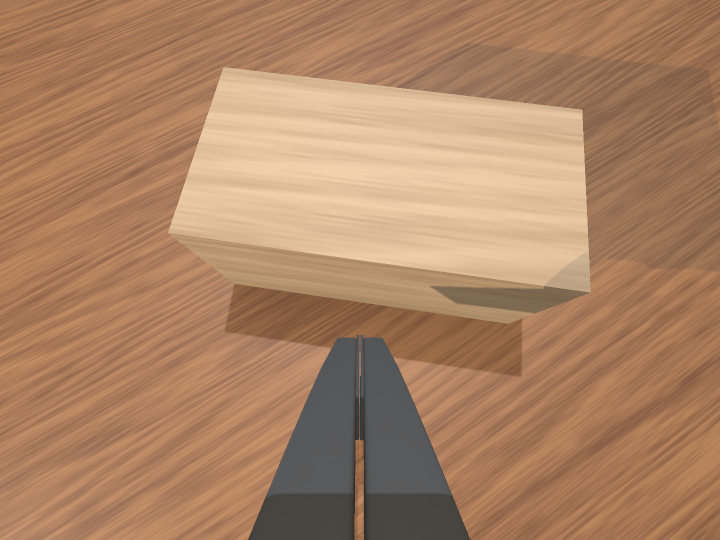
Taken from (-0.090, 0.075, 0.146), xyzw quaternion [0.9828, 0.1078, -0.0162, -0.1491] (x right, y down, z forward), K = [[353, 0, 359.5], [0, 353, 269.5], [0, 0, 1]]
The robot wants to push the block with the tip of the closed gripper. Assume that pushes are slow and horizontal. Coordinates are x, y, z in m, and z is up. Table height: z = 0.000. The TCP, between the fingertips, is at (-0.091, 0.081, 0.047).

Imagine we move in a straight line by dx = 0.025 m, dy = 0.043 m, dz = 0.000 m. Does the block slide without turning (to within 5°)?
No
